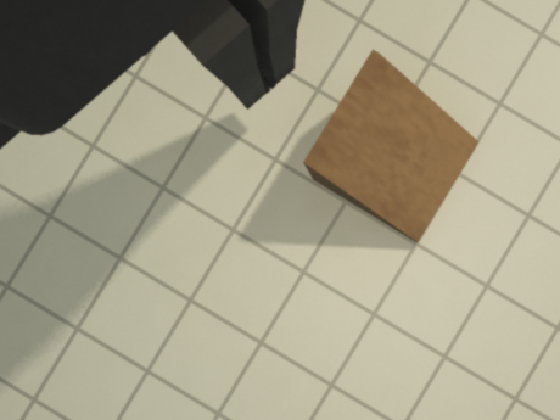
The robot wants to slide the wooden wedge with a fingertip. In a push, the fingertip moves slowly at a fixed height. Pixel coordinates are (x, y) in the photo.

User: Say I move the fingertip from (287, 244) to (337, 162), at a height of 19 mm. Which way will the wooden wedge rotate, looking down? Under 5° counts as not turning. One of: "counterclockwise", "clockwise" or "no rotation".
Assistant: clockwise
